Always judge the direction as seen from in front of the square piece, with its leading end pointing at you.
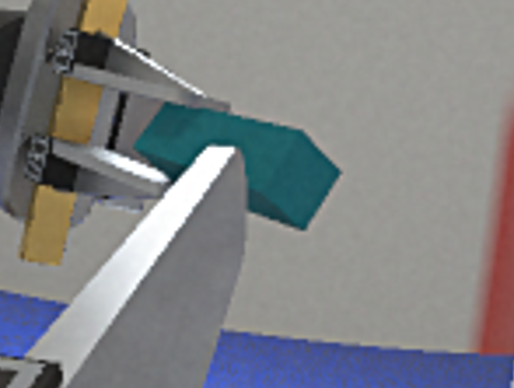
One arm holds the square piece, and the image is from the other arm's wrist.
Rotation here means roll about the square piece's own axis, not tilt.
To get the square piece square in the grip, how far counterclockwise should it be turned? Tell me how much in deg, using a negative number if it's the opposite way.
25.2
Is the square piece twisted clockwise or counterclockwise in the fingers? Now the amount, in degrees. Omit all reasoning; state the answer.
25.2 deg clockwise
